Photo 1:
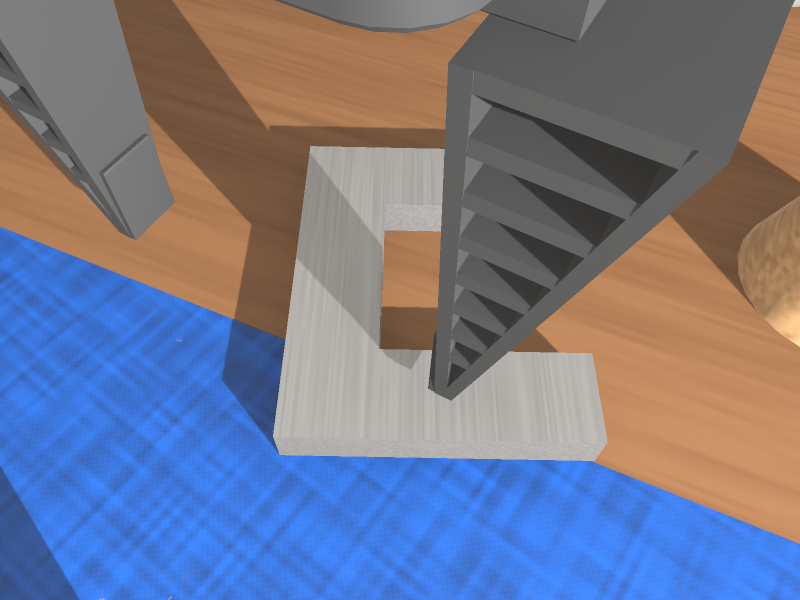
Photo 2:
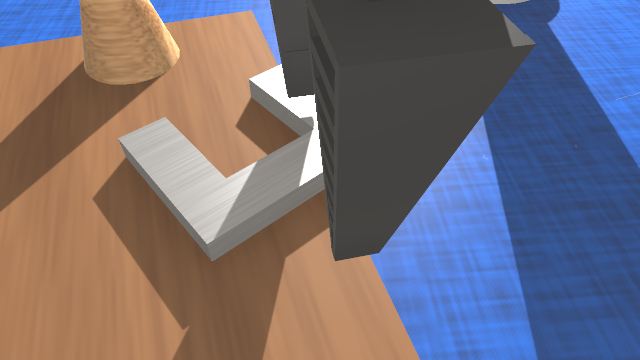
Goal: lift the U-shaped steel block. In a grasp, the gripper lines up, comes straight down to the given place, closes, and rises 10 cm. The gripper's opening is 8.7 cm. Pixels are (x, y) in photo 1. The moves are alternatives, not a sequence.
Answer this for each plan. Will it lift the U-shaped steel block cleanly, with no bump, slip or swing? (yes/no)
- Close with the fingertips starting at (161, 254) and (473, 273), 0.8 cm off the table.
yes
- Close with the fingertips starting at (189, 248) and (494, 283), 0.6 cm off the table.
yes
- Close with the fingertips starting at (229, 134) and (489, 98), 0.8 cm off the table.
no
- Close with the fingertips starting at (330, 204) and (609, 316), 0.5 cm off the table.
no
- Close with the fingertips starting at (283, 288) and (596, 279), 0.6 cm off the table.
yes
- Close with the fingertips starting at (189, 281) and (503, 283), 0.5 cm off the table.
yes
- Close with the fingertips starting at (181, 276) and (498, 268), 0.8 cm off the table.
yes
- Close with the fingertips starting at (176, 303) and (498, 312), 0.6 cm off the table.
yes
